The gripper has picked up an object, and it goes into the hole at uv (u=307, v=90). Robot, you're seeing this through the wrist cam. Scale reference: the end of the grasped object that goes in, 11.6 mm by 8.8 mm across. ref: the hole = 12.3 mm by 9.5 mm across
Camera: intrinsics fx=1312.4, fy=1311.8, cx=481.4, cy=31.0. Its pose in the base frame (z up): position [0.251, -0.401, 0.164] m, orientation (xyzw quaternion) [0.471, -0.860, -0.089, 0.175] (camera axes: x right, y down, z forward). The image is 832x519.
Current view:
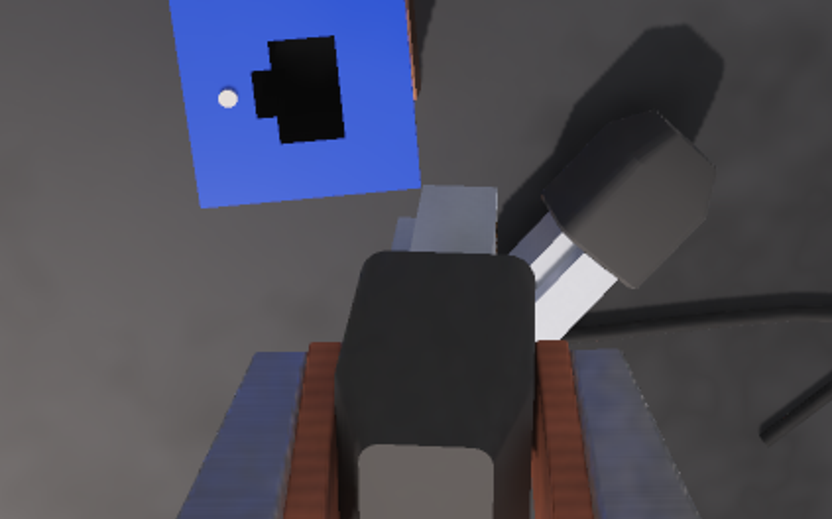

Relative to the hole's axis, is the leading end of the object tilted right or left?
Right
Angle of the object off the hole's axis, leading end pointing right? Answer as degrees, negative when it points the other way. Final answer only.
7.3
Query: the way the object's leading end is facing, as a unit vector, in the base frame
[-0.12, -0.24, -0.96]
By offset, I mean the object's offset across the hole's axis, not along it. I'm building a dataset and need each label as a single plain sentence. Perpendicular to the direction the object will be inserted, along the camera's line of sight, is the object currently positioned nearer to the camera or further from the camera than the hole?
It is positioned further from the camera.
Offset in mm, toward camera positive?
-3 mm
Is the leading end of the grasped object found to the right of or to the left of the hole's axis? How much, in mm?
Right, 15 mm
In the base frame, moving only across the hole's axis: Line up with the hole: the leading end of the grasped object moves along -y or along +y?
+y
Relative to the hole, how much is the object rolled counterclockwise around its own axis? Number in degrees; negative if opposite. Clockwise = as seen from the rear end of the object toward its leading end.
-4.4
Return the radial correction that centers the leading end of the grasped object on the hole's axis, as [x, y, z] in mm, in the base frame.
[10.1, 11.1, -2.0]
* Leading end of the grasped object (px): (459, 242)
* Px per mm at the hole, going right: 9.2
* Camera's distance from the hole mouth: 14.6 cm
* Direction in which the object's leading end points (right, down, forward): [0.05, -0.34, 0.94]
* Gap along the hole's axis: 30 mm
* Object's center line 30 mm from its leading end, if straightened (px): (488, 455)
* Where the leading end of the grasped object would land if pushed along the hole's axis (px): (442, 111)
